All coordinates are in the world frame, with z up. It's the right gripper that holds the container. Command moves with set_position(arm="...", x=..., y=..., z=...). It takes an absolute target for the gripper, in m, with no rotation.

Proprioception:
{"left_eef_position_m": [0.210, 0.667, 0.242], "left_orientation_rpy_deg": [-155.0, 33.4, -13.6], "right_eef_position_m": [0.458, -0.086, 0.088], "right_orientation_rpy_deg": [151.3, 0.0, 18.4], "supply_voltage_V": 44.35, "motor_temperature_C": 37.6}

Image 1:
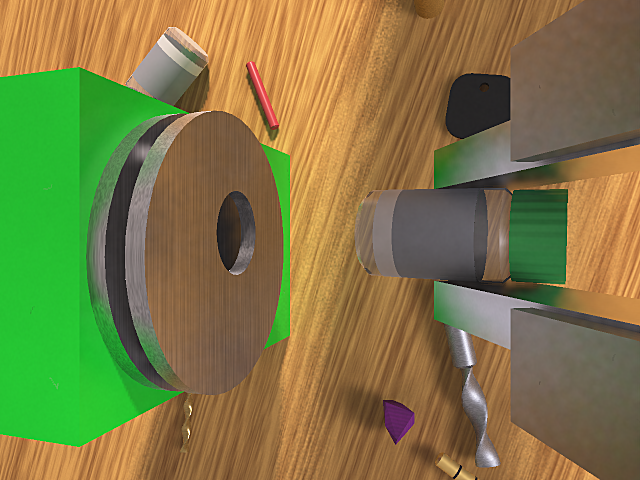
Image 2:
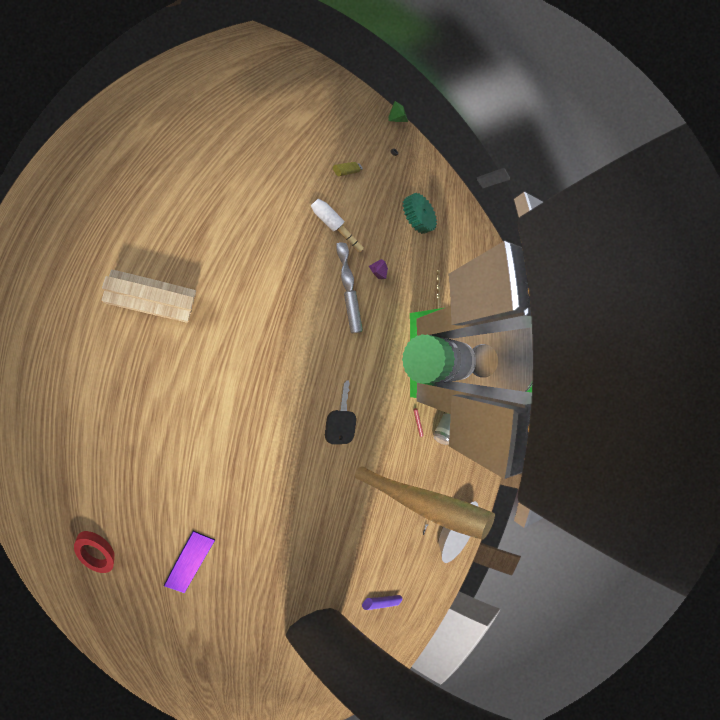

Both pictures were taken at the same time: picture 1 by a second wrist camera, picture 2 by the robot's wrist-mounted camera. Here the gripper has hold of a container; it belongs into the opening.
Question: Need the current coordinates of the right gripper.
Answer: [0.458, -0.086, 0.088]
